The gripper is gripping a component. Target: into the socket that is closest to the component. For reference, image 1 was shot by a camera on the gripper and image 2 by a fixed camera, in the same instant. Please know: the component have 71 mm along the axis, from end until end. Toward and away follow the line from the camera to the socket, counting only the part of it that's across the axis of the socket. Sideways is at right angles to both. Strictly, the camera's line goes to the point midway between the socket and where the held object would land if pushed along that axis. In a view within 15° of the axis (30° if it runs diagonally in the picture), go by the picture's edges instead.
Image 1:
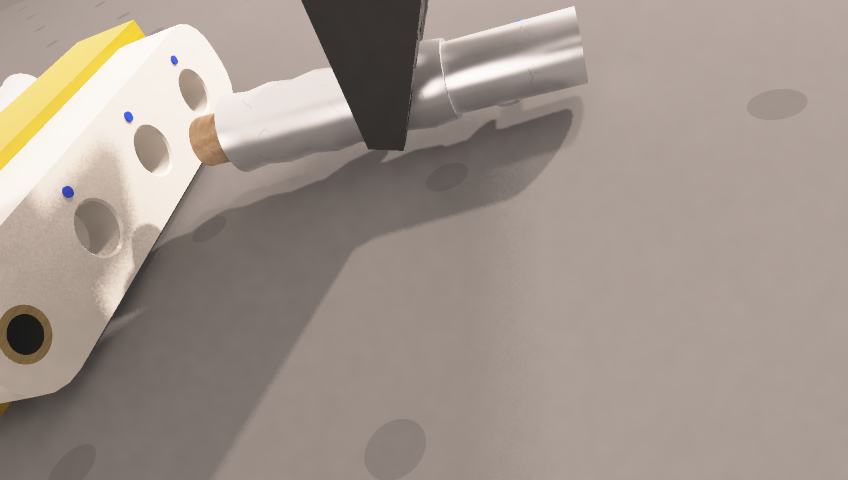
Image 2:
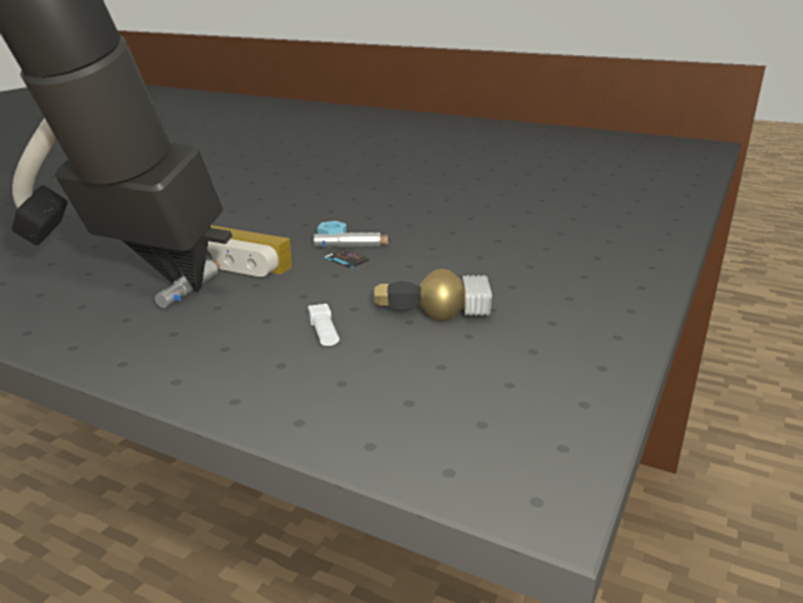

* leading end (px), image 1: [204, 142]
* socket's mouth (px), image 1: [154, 150]
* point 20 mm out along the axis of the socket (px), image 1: [237, 123]
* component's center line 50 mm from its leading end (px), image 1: [457, 77]
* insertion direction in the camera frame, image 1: [-0.93, 0.22, 0.30]
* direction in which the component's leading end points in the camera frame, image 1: [-0.95, 0.18, 0.27]
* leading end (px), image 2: [215, 264]
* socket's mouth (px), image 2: [228, 259]
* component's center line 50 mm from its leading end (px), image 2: [178, 289]
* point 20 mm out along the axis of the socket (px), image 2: [214, 268]
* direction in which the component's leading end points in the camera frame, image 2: [0.40, -0.45, 0.80]
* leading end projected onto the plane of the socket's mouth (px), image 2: [225, 259]
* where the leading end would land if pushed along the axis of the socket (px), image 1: [146, 160]
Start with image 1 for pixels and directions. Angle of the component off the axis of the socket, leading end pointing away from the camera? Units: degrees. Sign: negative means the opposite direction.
-1
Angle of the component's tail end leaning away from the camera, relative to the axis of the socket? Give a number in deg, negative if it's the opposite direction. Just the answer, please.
1
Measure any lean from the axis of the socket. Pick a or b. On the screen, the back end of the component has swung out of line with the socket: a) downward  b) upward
a
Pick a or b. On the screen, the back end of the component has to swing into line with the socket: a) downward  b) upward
b
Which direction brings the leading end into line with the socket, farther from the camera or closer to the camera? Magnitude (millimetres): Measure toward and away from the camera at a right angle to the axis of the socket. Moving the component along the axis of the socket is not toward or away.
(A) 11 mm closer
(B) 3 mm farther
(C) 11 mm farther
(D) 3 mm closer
B
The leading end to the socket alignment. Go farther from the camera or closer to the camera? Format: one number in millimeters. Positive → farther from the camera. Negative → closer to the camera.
3
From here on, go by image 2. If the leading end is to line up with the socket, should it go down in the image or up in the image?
down
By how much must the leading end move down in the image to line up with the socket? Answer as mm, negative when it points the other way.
2
